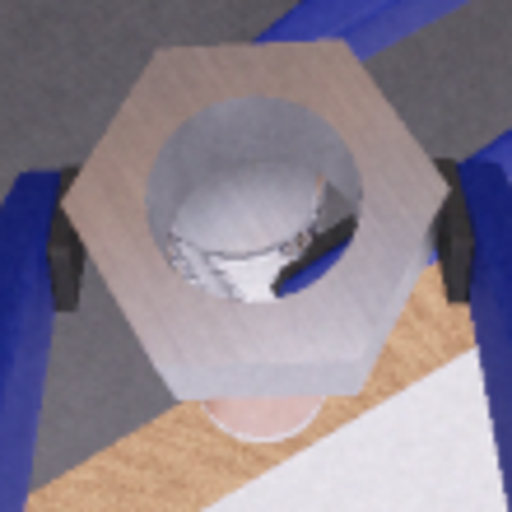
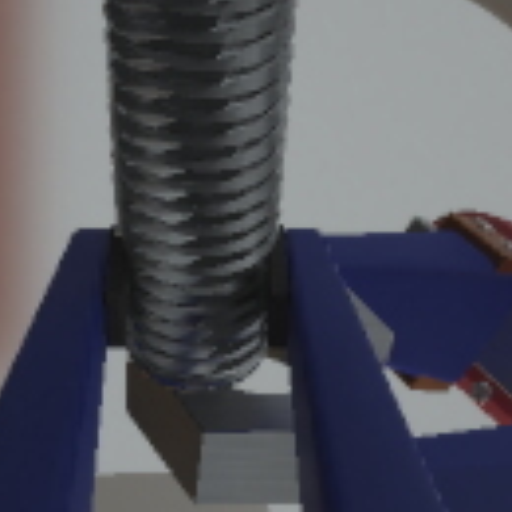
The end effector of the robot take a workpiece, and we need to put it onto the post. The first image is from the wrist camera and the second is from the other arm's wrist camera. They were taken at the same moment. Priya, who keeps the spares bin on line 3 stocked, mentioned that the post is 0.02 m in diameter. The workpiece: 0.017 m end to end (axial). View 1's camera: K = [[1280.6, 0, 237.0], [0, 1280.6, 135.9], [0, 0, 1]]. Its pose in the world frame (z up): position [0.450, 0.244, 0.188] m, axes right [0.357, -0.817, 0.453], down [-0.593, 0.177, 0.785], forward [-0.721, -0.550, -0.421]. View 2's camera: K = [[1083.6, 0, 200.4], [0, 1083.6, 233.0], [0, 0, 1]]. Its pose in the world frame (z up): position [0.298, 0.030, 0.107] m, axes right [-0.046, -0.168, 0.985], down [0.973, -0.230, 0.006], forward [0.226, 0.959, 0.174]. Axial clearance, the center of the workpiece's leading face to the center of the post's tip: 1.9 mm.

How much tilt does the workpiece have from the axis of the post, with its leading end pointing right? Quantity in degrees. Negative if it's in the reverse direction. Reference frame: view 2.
3

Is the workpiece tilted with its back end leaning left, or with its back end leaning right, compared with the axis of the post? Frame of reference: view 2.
Left

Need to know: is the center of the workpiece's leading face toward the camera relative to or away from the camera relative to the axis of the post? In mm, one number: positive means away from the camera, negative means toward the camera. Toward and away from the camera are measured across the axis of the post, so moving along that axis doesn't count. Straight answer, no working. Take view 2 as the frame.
3.0
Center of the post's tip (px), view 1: [236, 174]
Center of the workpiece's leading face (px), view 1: [264, 248]
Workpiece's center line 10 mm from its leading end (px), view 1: [257, 218]
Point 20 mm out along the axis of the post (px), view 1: [228, 110]
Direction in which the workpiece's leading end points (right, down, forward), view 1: [0.08, 0.37, 0.92]
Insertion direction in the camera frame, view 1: [0.04, 0.34, 0.94]
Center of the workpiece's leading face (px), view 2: [263, 333]
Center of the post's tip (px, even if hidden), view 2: [196, 338]
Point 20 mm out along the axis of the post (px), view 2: [195, 428]
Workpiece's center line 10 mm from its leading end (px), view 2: [255, 379]
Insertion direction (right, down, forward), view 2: [0.01, -0.73, -0.68]
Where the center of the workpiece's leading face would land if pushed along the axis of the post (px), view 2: [263, 324]
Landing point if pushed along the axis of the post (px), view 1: [264, 252]
